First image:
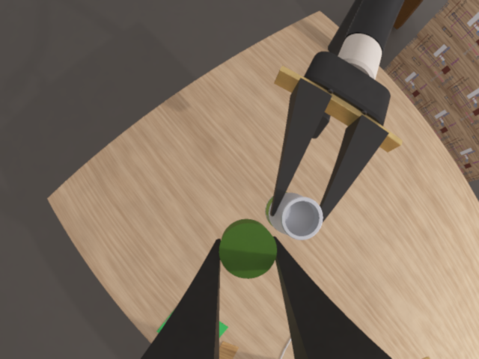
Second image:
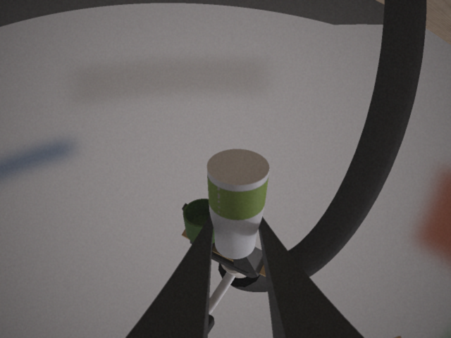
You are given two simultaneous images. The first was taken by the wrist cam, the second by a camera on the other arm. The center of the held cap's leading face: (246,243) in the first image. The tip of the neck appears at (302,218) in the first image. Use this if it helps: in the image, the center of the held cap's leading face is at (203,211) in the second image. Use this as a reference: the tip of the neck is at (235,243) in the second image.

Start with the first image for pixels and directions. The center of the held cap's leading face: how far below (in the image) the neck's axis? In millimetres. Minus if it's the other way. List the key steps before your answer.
Leading end at (246,243), neck at (302,218)
Gap along the axis ≈ 0.1 mm
Pushed straight on, it lands at (246,243)
Its miss has a component of 23.9 px toward the bottom of the picture
Scale that way ≈ 1.54 px/mm
Offset = 23.9 / 1.54 = 15.5 mm
=> 15.5
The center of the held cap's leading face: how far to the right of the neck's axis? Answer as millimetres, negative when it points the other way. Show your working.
Leading end at (246,243), neck at (302,218)
Gap along the axis ≈ 0.1 mm
Pushed straight on, it lands at (246,243)
Its miss has a component of 56.3 px left
Scale that way ≈ 1.54 px/mm
Offset = 56.3 / 1.54 = 36.6 mm
=> -36.6
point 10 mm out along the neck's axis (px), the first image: (306,220)
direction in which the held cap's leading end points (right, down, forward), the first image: [-0.02, 0.04, 1.00]
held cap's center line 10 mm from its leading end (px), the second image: (203,220)
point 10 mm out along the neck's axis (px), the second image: (234,251)
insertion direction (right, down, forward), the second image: [0.00, -0.81, -0.59]
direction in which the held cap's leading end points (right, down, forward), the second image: [0.00, -0.81, -0.59]
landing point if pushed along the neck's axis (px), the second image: (203,211)
